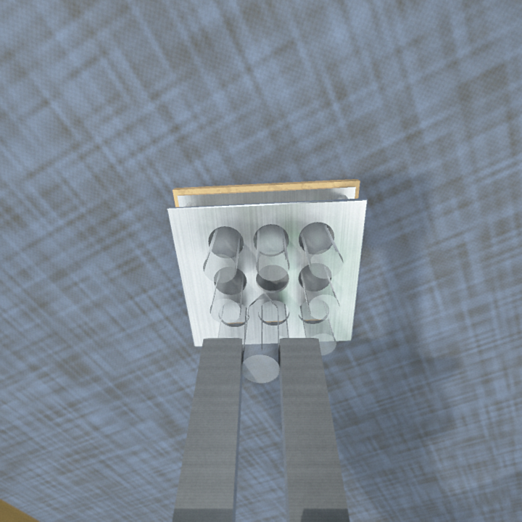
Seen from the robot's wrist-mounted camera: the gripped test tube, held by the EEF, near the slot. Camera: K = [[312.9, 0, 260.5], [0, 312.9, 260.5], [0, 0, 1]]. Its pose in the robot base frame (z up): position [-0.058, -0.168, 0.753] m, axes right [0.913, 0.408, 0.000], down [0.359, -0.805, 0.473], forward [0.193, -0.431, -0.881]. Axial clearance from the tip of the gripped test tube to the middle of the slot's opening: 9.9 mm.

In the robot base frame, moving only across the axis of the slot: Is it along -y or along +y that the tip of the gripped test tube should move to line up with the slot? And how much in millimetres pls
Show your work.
Move right ≈ 4.0 mm, along [0.89, 0.45, 0.00]
Move to the far side ≈ -2.0 mm, along [0.45, -0.89, 0.00]
y: 4.0 × 0.45 + -2.0 × -0.89 = 3.6 mm
=> +y, 3.6 mm
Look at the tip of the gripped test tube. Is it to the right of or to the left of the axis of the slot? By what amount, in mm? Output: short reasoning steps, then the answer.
Tip at (263, 296), slot at (272, 279)
Gap along the axis ≈ 9.9 mm
Pushed straight in, it lands at (263, 283)
Its miss has a component of 9.0 px left
Scale that way ≈ 2.25 px/mm
Offset = 9.0 / 2.25 = 4.0 mm
=> Left, 4.0 mm
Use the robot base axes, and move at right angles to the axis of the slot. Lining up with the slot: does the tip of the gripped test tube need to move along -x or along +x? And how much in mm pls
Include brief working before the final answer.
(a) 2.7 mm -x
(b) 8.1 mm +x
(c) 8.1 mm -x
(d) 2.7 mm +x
Move right ≈ 4.0 mm, along [0.89, 0.45, 0.00]
Move to the far side ≈ -2.0 mm, along [0.45, -0.89, 0.00]
x: 4.0 × 0.89 + -2.0 × 0.45 = 2.7 mm
=> d
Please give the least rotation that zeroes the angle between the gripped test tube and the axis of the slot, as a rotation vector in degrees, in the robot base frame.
[0, 2, 0]
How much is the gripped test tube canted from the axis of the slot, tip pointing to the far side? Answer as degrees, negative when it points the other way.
1
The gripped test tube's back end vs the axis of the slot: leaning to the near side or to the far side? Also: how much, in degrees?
Near side, 1°
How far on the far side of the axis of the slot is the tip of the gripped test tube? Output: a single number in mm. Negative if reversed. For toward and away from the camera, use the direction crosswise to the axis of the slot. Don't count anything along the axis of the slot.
2.0
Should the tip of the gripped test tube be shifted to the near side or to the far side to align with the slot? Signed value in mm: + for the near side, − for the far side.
2.0
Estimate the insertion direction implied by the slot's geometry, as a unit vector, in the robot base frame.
[0.00, 0.00, -1.00]
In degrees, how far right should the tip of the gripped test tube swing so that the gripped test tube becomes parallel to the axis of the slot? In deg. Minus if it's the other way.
-2
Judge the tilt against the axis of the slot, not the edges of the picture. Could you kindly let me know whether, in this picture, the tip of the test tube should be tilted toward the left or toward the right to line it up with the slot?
The tip should be tilted toward the left.
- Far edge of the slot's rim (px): (272, 293)
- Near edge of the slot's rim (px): (272, 264)
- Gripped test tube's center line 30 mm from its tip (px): (261, 347)
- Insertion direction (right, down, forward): [0.00, -0.47, 0.88]
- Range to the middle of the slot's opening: 13.9 cm
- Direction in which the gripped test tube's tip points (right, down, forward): [0.03, -0.46, 0.89]
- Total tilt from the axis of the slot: 2°
